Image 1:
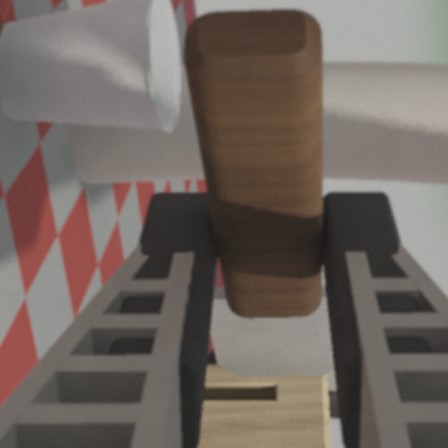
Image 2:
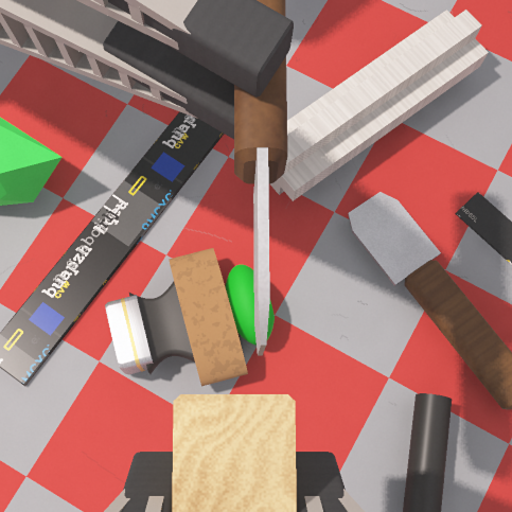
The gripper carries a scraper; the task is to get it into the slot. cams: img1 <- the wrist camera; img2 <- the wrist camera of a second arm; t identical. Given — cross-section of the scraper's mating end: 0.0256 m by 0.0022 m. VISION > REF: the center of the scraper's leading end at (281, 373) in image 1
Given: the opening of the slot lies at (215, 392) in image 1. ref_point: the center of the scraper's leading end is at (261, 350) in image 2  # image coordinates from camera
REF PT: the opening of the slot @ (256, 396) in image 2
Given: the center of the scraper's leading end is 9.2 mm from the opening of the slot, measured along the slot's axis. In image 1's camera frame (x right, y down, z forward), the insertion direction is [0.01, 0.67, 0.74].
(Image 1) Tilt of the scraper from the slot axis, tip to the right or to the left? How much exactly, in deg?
right, 2°

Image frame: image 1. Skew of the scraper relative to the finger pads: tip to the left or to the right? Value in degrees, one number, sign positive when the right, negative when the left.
2
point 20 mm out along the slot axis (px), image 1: (211, 356)
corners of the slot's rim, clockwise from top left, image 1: (155, 385), (276, 385), (276, 399), (154, 399)
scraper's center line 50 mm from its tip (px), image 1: (272, 263)
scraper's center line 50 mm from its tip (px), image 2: (259, 125)
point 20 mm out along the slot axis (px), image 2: (256, 309)
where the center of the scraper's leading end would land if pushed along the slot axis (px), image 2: (261, 395)
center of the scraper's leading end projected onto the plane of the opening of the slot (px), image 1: (281, 389)

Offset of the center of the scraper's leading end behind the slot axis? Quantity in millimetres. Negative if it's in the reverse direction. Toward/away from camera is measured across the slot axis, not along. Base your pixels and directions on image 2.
-14.3

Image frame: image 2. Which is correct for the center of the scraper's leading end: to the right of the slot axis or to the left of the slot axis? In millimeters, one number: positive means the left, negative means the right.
-1.1

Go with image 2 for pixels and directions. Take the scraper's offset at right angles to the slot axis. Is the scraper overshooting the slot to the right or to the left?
right
